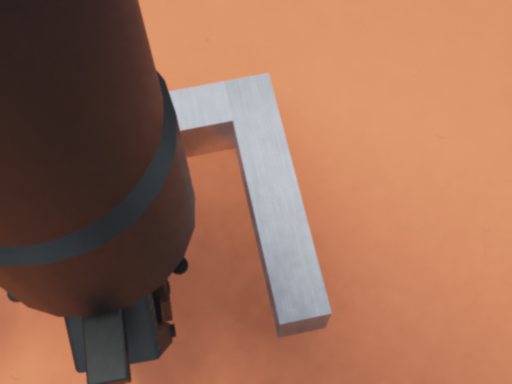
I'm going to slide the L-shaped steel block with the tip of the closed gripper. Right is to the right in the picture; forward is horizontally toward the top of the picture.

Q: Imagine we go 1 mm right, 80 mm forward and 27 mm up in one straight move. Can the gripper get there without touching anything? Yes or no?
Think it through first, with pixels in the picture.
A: Path of the gripper's tip: (144, 299) to (148, 92)
Height above the table: 15 mm to 42 mm
Nothing is in the way.
Answer: Yes
